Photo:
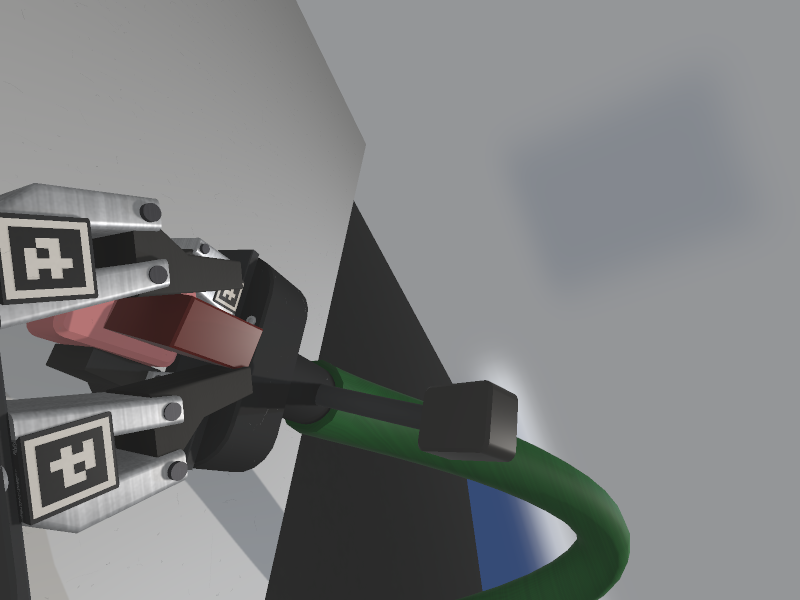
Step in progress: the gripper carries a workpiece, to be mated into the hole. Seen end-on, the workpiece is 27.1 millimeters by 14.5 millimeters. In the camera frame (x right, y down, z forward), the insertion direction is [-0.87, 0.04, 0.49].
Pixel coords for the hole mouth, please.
(147, 321)

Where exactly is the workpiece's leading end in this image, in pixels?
(153, 321)

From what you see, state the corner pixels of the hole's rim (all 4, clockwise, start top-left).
(119, 288), (184, 316), (171, 351), (102, 328)

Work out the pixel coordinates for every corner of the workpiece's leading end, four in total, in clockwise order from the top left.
(125, 287), (193, 316), (178, 351), (105, 326)

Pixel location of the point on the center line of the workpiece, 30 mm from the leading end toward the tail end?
(208, 334)

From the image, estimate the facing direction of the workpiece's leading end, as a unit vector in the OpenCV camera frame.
[-0.84, -0.10, 0.53]

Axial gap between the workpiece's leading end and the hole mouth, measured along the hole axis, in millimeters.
23.9 mm

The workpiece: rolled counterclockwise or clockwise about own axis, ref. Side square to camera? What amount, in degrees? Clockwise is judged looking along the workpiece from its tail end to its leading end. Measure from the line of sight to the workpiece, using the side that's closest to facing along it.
clockwise, 7.5°

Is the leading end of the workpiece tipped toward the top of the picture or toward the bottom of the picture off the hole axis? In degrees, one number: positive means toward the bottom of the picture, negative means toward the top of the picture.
-8.2

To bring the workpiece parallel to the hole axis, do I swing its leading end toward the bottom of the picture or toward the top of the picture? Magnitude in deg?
down, 8.2°

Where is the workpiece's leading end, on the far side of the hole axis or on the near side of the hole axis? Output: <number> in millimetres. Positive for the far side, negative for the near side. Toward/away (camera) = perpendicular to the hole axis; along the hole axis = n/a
-12.4

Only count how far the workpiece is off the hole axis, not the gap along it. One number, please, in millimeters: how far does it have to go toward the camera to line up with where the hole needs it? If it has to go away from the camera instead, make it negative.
-12.4 mm

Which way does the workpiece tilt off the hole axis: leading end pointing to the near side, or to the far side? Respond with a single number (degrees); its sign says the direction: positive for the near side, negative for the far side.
-3.0

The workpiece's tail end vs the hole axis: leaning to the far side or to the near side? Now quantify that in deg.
near side, 3.0°

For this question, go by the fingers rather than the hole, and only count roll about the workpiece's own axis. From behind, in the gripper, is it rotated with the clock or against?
with

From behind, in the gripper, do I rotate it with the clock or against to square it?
against
